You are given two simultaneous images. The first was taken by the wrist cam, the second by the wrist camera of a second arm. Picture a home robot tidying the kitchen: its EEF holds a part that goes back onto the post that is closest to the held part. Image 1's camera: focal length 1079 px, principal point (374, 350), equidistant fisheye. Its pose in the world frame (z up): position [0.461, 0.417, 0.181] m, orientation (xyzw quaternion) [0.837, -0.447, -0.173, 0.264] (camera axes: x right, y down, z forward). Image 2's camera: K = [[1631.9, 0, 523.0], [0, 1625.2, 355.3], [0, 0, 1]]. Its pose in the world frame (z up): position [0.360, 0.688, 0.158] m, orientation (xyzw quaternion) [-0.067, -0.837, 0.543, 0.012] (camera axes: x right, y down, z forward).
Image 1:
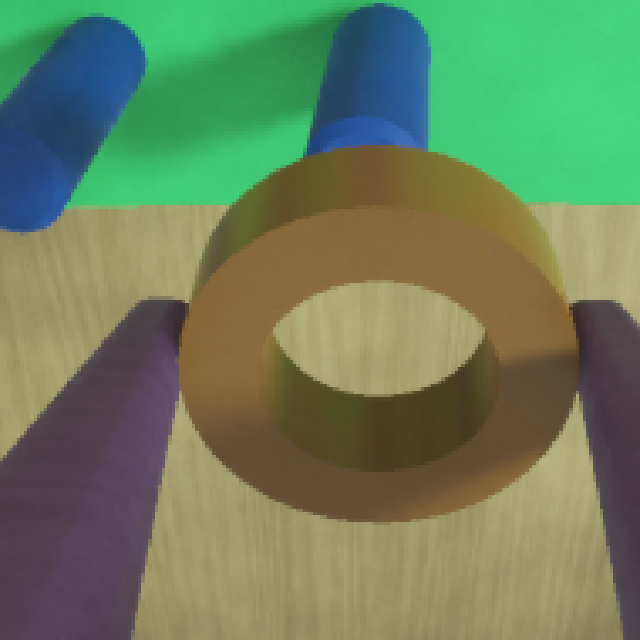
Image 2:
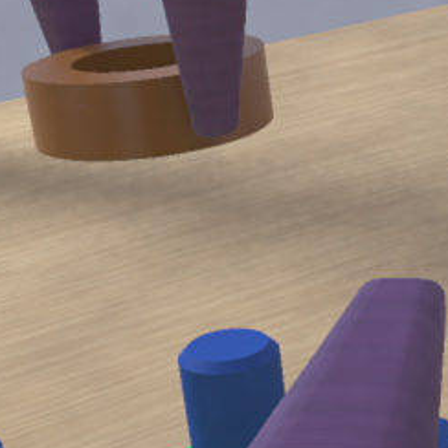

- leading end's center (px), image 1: (379, 309)
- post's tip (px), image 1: (363, 179)
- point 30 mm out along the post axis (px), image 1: (349, 282)
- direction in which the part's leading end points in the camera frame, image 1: [0.01, -0.60, 0.80]
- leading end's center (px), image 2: (156, 130)
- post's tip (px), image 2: (227, 344)
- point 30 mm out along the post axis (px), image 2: (207, 203)
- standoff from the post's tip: 45 mm
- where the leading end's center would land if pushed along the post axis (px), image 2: (188, 346)
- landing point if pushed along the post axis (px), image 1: (393, 145)
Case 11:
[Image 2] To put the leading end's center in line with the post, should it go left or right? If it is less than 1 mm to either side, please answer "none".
right
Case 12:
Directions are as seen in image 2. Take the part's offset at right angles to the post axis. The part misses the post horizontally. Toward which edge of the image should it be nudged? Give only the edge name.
right
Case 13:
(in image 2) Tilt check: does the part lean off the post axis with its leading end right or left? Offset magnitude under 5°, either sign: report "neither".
neither
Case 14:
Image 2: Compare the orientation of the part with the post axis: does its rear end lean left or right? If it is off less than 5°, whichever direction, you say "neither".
neither
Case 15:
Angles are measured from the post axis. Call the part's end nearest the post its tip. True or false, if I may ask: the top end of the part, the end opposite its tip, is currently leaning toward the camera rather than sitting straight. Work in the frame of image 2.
False
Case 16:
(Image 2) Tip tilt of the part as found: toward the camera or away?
As found, the tip is tilted 3° toward the camera.
